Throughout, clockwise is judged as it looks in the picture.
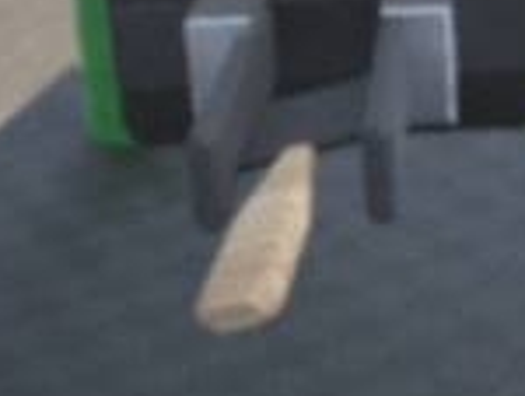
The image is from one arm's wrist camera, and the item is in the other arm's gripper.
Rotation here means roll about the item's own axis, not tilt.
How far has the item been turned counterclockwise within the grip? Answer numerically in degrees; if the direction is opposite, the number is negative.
13
